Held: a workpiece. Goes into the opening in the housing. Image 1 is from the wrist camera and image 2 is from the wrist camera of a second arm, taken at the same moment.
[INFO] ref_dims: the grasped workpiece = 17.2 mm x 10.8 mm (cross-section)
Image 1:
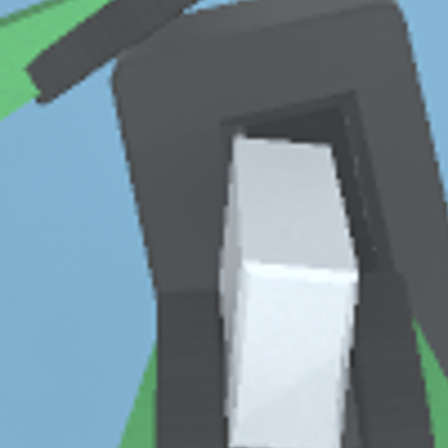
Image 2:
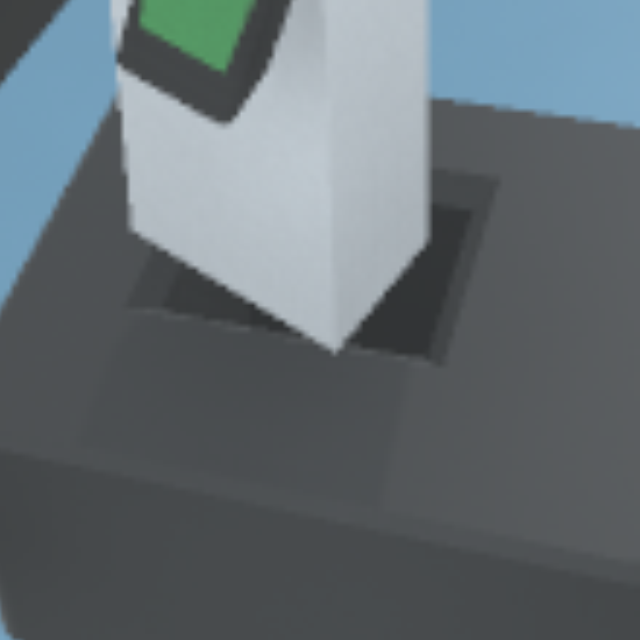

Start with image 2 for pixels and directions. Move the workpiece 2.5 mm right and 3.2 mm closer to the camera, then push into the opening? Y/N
No. That move goes the wrong way. Swing the workpiece's back end 5° left and 2° farther from the camera, pivoting on its tip. Twist it 18° counterclockwise, as seen from its back end. Shift the workpiece 2.5 mm right and 3.2 mm farther from the camera. Then slide it straight in.

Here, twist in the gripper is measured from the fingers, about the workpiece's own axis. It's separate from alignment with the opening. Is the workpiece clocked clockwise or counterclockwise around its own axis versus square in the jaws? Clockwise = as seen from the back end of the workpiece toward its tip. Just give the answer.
Clockwise
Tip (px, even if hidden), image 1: (273, 214)
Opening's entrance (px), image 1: (308, 203)
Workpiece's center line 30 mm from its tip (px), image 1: (288, 343)
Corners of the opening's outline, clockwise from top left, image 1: (235, 132), (344, 108), (381, 275), (271, 300)
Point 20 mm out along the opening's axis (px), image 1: (317, 264)
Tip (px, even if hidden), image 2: (280, 243)
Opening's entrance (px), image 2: (316, 241)
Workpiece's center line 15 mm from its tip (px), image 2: (272, 79)
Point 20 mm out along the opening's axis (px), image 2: (283, 23)
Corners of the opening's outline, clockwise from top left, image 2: (221, 153), (471, 192), (424, 341), (156, 292)
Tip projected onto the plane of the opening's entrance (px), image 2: (287, 284)
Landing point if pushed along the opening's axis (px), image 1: (273, 203)
